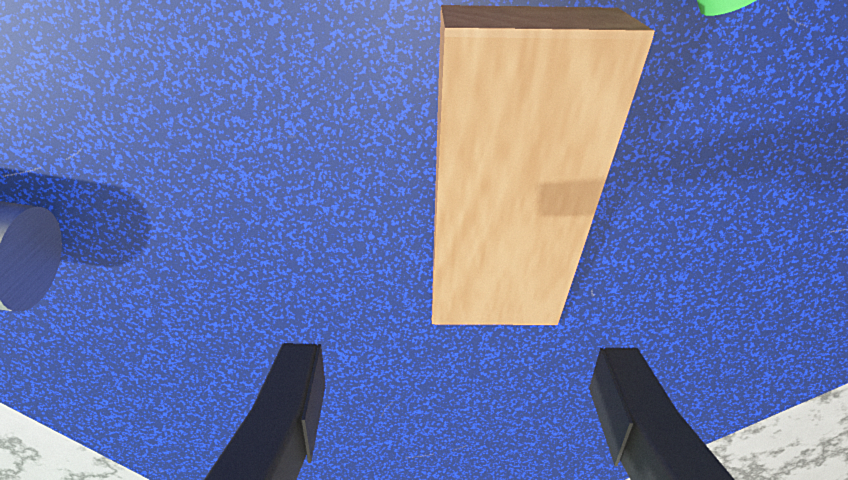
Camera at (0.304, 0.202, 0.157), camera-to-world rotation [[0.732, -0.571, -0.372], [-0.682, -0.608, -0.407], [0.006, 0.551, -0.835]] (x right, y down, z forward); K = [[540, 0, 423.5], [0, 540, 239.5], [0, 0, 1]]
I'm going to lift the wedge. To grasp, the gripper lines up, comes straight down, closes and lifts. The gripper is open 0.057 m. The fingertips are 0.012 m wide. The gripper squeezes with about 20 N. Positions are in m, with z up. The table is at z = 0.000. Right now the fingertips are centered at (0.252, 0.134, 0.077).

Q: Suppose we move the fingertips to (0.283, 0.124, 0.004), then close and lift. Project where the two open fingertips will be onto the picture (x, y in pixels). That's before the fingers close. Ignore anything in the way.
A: (451, 158) and (634, 161)

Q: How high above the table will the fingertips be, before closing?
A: 0.004 m

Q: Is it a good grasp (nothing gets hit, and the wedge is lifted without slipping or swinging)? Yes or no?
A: No

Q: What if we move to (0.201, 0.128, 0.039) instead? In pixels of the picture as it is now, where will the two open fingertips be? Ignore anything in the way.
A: (248, 364) and (433, 366)

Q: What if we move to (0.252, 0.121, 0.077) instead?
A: (368, 396) and (627, 398)

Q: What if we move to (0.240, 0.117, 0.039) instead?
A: (360, 318) and (556, 321)
